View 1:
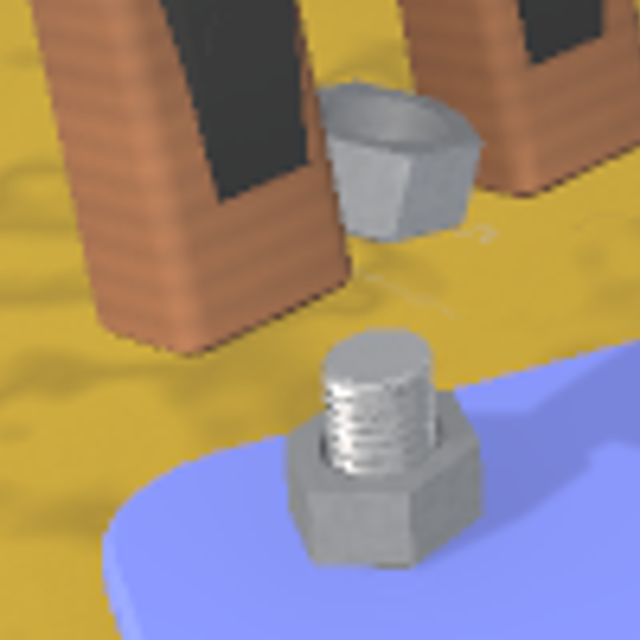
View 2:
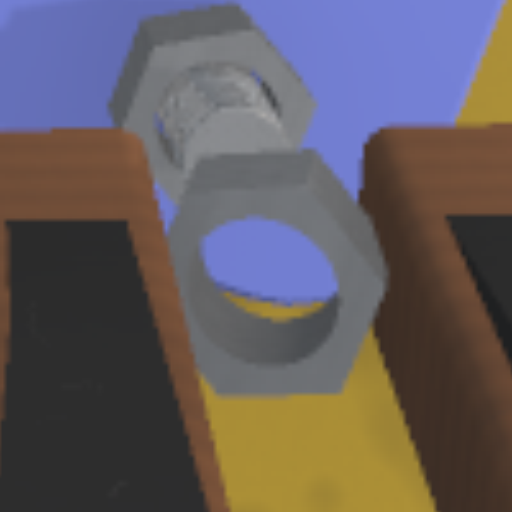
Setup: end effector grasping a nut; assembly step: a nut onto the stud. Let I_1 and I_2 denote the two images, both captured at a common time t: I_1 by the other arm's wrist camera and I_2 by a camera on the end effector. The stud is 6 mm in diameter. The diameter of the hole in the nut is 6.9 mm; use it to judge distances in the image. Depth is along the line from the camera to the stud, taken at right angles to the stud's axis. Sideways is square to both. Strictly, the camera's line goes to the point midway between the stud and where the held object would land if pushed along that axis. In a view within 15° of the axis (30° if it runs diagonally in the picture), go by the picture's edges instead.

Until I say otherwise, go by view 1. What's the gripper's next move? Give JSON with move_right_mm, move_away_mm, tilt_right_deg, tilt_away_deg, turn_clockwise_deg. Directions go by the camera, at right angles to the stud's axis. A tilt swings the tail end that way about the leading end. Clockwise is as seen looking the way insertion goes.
{"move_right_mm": 0.3, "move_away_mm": -0.5, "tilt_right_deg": -15, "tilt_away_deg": -8, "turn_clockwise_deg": 0}
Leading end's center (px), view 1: (363, 205)
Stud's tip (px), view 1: (377, 355)
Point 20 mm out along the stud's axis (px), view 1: (360, 34)
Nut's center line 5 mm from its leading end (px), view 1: (383, 119)
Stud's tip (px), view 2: (236, 160)
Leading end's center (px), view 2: (273, 248)
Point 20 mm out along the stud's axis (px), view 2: (325, 343)
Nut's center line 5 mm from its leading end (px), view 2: (262, 291)
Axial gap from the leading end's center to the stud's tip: 9.3 mm
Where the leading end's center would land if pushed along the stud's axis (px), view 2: (236, 172)
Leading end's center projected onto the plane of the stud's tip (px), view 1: (371, 351)
